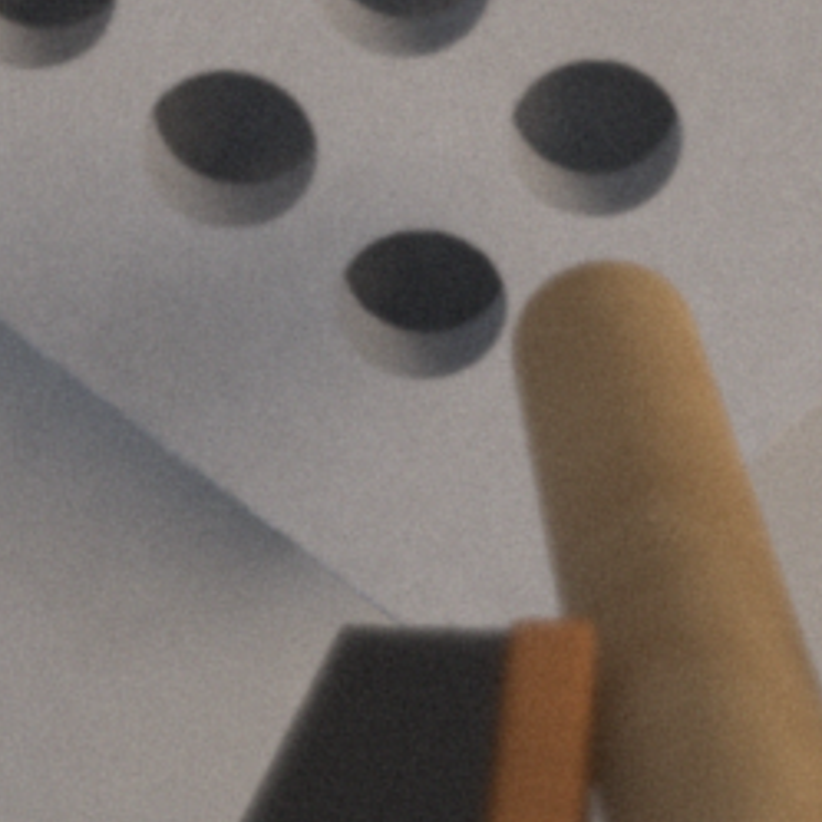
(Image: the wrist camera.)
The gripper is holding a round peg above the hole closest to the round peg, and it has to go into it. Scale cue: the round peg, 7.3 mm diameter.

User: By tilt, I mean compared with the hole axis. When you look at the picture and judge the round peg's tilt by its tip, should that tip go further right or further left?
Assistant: The tip should go further right.

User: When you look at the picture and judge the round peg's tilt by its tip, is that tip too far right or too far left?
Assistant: The tip is too far left.

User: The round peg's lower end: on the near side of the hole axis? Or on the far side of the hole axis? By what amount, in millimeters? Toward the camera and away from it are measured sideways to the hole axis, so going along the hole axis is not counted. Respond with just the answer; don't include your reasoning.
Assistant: far side, 2 mm

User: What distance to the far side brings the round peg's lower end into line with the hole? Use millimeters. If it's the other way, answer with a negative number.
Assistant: -2

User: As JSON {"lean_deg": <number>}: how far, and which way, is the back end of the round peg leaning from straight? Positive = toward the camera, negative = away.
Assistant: {"lean_deg": 6}

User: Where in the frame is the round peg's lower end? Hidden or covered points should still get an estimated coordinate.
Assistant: [602, 339]

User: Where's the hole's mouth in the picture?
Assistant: [595, 139]

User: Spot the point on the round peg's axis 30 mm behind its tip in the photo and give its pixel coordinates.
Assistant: [706, 729]

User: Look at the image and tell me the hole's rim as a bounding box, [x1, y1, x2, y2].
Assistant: [507, 59, 682, 217]

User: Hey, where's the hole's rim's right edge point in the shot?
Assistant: [683, 136]

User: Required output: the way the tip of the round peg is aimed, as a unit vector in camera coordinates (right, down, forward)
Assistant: [-0.12, -0.32, 0.94]

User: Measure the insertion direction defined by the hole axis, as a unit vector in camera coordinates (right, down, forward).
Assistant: [-0.03, -0.42, 0.91]

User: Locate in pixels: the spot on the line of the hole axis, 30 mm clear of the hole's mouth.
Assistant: [606, 521]

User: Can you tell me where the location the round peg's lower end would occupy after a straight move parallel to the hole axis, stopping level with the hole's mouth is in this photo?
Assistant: [598, 190]

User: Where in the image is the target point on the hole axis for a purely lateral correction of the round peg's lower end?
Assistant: [599, 284]

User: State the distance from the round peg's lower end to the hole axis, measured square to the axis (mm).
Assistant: 2 mm
